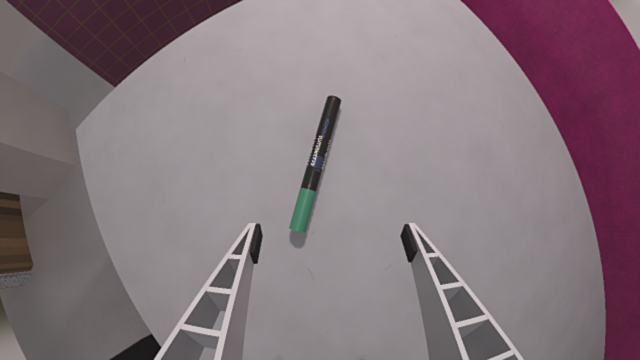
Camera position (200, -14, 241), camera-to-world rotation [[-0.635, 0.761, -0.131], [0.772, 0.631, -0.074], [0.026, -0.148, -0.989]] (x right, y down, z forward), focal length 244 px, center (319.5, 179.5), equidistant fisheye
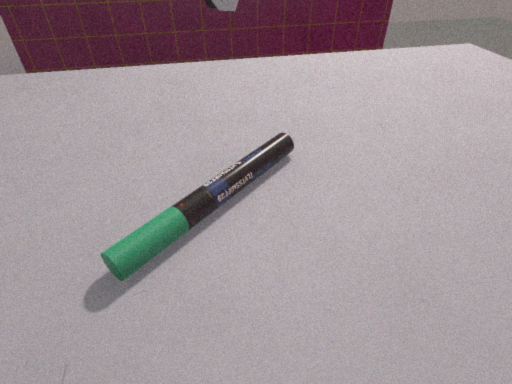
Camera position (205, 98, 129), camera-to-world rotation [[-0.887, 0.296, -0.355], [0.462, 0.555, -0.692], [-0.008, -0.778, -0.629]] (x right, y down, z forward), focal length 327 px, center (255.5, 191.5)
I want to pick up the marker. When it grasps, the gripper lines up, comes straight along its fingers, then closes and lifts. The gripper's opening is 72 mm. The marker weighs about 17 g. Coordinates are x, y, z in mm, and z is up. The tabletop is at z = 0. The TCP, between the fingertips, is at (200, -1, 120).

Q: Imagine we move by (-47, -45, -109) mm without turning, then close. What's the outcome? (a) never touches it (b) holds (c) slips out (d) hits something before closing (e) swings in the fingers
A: b

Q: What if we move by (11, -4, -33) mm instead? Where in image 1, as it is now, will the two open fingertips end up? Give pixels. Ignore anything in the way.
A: (257, 236) and (369, 237)

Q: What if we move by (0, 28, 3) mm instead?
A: (305, 266) and (441, 259)

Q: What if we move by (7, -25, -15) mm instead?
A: (227, 209) and (352, 211)

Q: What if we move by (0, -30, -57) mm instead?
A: (248, 199) and (344, 201)

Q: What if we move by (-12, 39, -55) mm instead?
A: (329, 247) and (421, 243)

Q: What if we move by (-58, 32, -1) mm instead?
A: (382, 182) and (488, 183)

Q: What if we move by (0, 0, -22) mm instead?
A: (269, 227) and (389, 227)
